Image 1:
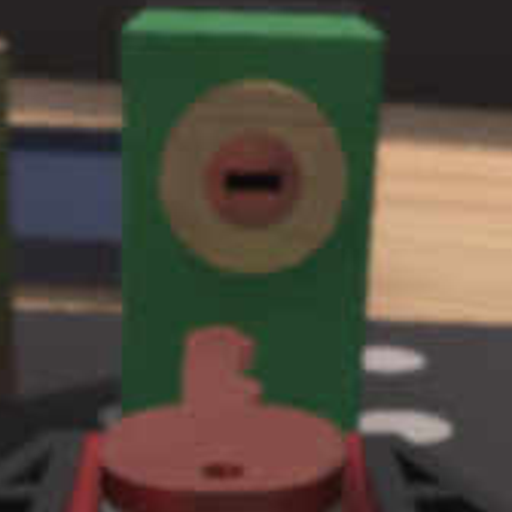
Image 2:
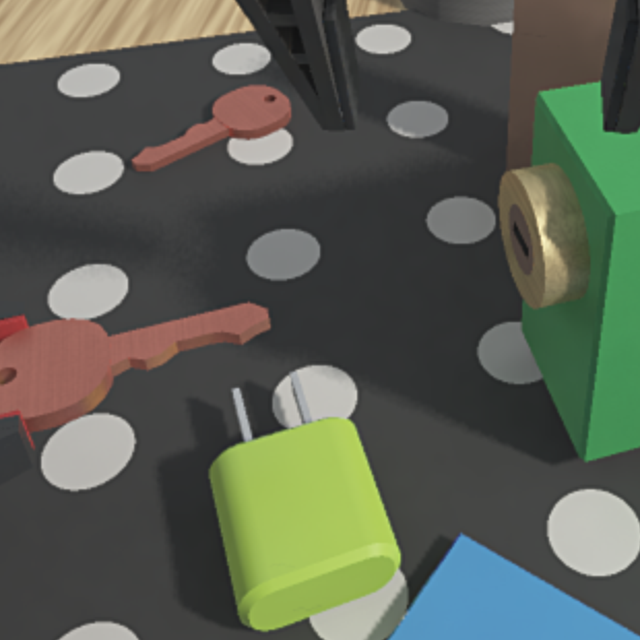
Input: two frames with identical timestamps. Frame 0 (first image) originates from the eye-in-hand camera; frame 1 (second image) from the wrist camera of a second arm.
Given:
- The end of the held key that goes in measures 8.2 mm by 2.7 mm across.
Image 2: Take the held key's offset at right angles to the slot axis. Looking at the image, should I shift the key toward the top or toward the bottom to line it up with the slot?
Shift it toward the top of the image.

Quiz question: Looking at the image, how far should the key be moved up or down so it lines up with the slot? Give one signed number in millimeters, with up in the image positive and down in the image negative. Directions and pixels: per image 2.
+4.8 mm

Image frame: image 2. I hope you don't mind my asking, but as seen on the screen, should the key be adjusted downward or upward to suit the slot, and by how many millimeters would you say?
Upward, 4.8 mm

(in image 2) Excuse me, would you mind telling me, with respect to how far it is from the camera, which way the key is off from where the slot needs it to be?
Too far from the camera

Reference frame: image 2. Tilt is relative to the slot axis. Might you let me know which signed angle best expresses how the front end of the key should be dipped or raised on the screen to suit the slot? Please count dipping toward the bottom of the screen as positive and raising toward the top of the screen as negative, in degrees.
+2°

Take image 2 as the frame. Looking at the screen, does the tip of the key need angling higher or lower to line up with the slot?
Lower

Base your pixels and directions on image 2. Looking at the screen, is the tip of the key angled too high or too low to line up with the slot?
Too high
